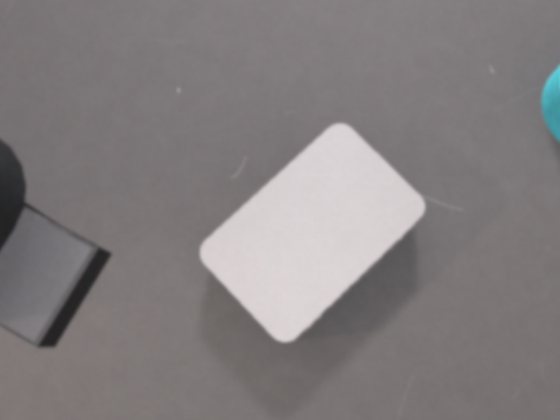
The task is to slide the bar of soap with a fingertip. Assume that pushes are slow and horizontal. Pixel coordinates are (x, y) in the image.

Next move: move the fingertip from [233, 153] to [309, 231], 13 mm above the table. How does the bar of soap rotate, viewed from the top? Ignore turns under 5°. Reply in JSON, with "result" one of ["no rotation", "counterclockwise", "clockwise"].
{"result": "no rotation"}
